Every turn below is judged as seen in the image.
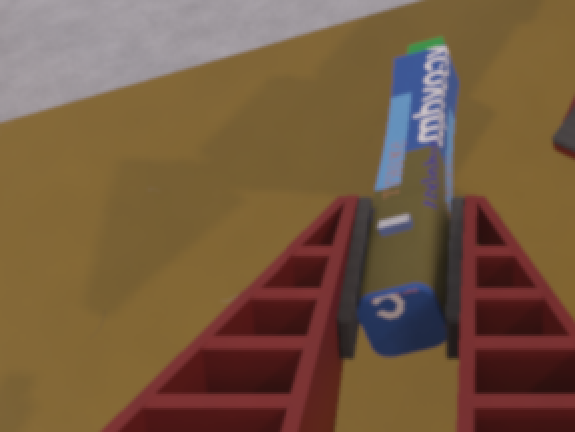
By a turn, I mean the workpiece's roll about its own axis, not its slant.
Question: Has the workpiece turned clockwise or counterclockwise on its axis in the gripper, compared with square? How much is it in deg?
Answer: 17° counterclockwise

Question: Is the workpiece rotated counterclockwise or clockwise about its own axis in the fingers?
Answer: Counterclockwise
